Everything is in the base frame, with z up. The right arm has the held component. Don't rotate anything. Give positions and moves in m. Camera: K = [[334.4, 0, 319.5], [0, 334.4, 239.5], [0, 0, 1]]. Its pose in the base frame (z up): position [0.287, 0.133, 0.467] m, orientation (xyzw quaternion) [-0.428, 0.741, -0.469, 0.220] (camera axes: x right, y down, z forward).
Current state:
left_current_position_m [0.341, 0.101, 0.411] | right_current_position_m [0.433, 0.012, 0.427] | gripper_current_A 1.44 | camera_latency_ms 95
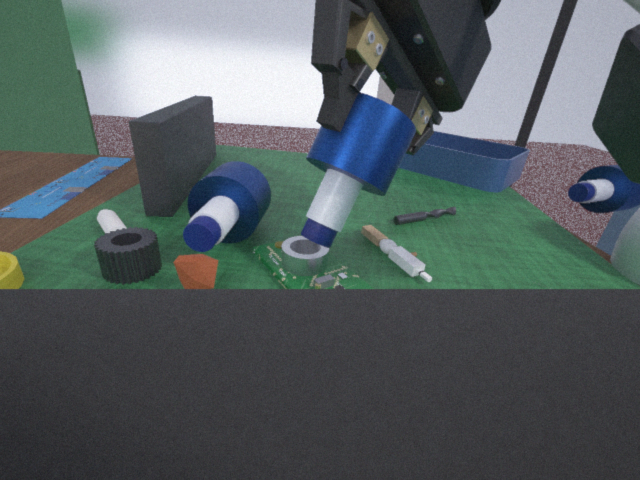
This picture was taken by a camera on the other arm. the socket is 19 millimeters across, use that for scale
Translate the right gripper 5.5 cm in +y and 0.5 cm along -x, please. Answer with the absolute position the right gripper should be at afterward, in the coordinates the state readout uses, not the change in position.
[0.428, 0.067, 0.427]
